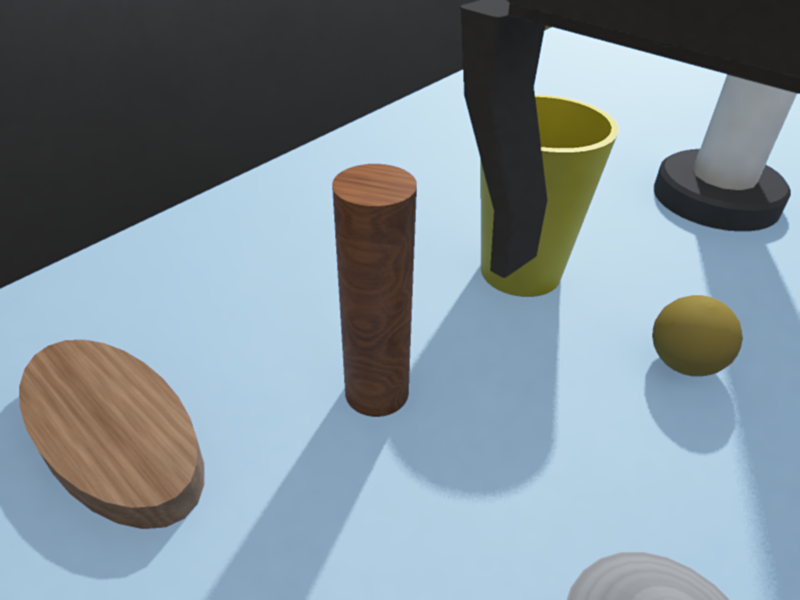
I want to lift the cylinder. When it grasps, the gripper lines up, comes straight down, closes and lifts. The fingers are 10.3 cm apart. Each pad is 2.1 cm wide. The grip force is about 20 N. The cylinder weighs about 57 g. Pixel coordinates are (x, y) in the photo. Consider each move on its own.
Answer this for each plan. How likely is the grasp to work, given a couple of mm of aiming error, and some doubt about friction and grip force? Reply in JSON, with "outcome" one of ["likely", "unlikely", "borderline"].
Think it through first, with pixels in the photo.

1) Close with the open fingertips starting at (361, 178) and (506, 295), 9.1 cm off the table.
Way in: clear.
The fingers overlap it by 2.7 cm from their tips.
They only catch its edge, so the first finger pushes it aside.
Answer: {"outcome": "unlikely"}

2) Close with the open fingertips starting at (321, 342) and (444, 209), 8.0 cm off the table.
Way in: clear.
The fingers overlap it by 3.8 cm from their tips.
Width at the pads: 3.1 cm
Once gripped, the pads press on it head-on.
Weight: about 57 g
Center of mass: (376, 302), 0.8 cm horizontally from the middle of where it's gripped
The pads can hold that.
Answer: {"outcome": "likely"}

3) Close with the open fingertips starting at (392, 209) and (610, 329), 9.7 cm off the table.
Way in: a finger hits the cylinder at (364, 167).
Answer: {"outcome": "unlikely"}
